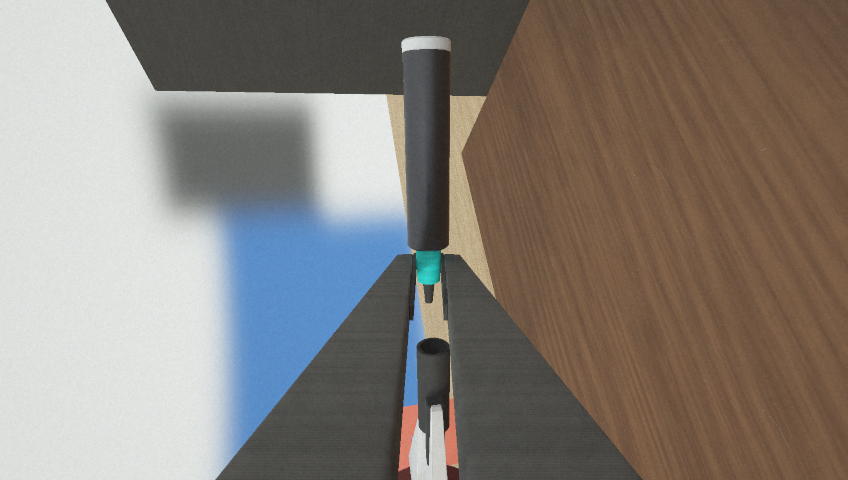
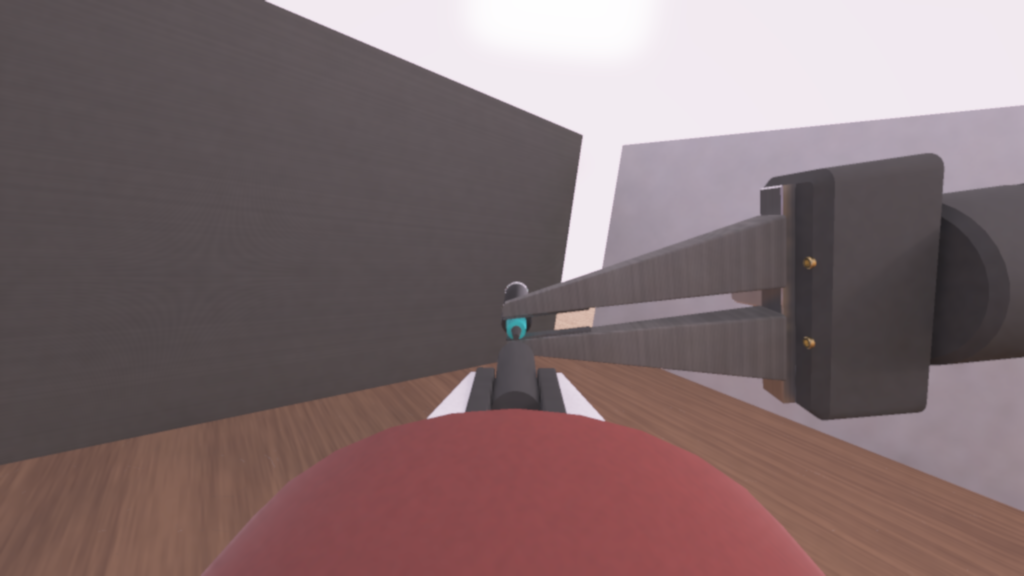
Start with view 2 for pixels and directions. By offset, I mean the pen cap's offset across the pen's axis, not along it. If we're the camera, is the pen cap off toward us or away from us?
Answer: away from us
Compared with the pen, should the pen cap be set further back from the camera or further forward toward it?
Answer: Further forward
